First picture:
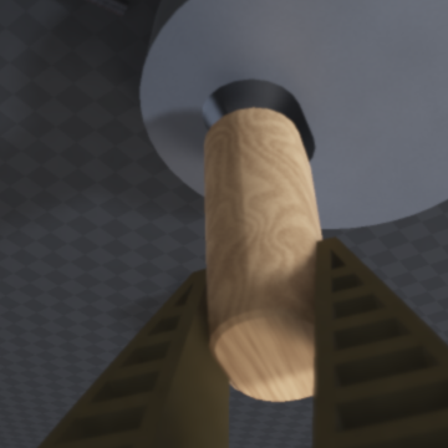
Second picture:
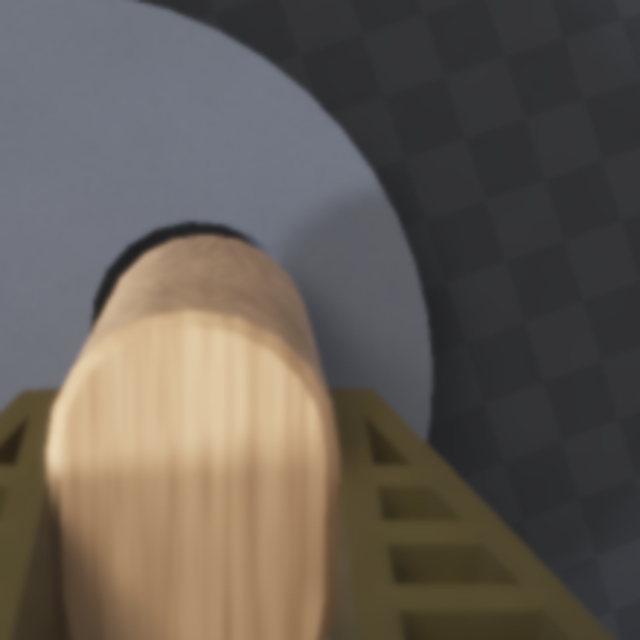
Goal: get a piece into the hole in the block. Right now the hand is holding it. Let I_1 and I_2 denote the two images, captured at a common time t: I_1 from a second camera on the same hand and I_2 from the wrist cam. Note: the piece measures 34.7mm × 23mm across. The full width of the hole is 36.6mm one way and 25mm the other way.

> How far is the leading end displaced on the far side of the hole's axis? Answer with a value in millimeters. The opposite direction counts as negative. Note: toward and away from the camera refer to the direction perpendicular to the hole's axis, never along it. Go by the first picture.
0.0
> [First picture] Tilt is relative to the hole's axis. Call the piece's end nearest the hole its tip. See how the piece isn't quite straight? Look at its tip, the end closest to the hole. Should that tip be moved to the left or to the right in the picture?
Right
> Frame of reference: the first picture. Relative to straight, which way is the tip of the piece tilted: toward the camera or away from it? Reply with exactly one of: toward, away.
away
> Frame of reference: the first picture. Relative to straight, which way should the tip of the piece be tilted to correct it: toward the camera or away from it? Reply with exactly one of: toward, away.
toward
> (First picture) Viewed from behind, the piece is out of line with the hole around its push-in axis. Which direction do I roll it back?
Counterclockwise
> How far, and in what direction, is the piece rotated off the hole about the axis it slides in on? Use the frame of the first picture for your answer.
2.9 degrees clockwise
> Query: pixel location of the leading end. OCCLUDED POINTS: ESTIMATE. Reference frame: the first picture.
(258,159)
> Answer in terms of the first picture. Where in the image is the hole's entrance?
(260,132)
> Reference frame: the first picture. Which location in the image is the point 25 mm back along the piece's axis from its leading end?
(266,234)
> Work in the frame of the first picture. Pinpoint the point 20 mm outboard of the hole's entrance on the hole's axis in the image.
(257,191)
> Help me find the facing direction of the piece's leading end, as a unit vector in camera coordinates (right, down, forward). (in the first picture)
[-0.10, -0.82, 0.57]
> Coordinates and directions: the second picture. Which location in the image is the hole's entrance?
(198,375)
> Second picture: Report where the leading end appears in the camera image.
(206,386)
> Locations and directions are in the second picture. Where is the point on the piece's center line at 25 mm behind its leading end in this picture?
(201,435)
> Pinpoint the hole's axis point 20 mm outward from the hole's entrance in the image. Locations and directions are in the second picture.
(216,399)
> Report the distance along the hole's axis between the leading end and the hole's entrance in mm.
9.6 mm
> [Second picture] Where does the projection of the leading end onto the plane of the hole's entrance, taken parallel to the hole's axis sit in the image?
(198,375)
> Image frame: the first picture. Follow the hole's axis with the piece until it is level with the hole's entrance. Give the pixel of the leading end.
(260,132)
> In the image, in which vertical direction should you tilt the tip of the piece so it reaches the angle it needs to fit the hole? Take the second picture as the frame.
Down
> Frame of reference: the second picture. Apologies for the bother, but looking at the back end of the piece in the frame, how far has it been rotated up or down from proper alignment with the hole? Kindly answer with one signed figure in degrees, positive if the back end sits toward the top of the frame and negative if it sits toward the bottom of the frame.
-3.3°
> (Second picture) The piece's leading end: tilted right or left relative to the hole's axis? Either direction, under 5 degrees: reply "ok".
Right
